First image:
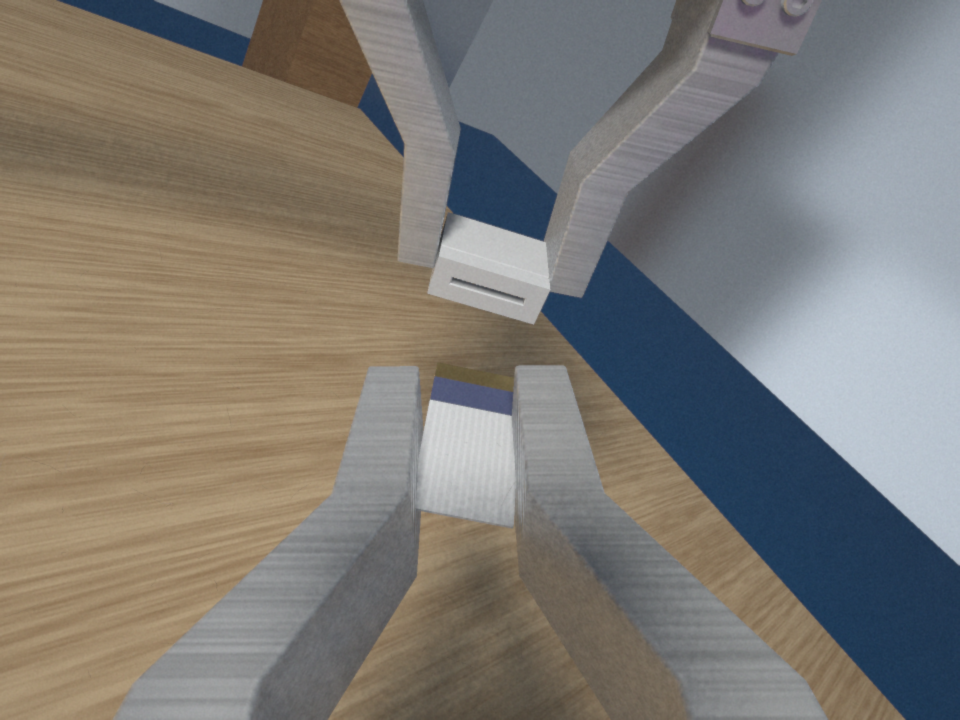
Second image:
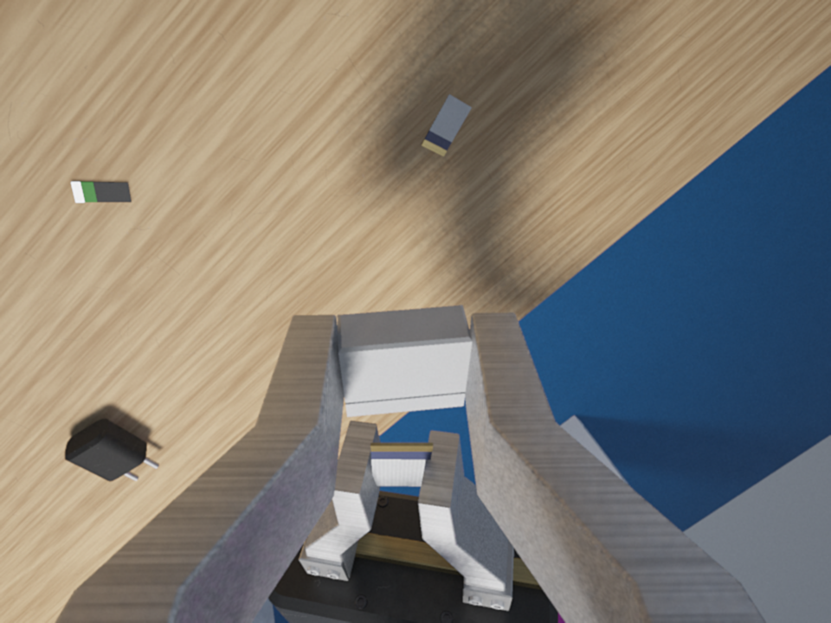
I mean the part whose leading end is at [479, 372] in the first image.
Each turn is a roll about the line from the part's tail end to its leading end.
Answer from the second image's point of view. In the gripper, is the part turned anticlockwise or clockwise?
Anticlockwise
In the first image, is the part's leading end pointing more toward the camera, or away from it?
Away
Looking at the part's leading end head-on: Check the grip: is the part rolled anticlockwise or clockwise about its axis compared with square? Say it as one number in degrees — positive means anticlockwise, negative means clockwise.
10
